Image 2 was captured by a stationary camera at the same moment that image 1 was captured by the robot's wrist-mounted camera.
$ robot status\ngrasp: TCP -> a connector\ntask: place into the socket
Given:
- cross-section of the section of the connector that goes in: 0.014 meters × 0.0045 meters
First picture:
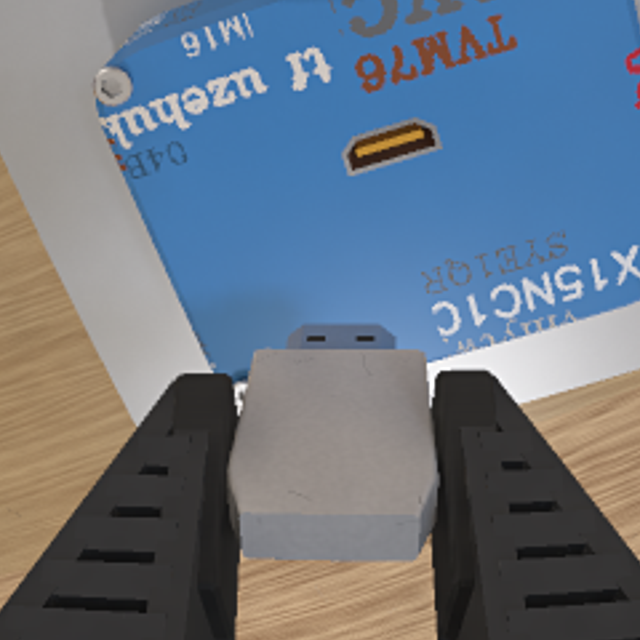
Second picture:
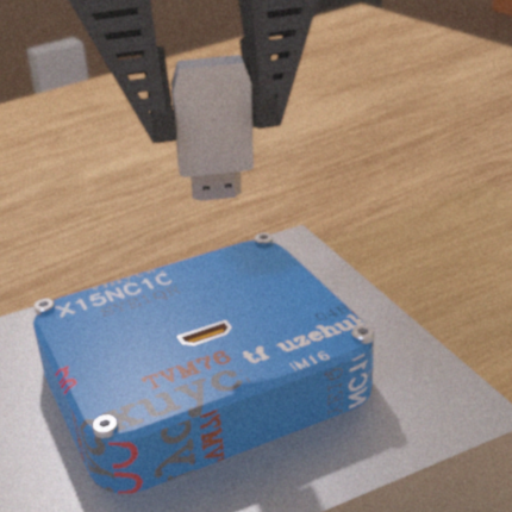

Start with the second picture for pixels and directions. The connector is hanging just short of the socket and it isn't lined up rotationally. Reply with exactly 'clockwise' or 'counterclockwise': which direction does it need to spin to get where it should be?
counterclockwise
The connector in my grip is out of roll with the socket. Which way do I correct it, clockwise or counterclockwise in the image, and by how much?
Counterclockwise, by 18°.
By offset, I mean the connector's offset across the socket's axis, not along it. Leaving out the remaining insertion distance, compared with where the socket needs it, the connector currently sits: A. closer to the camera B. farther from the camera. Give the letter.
B
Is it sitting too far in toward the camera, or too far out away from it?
Too far out away from it
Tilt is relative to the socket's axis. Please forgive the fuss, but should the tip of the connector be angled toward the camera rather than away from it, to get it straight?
Yes
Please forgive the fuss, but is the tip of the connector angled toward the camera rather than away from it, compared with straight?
No
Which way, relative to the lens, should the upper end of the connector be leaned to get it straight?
Away from the lens
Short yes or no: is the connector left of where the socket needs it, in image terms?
No
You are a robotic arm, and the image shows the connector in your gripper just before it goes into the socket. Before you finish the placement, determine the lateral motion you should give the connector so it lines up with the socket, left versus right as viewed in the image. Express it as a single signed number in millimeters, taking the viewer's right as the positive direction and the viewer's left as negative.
-7 mm
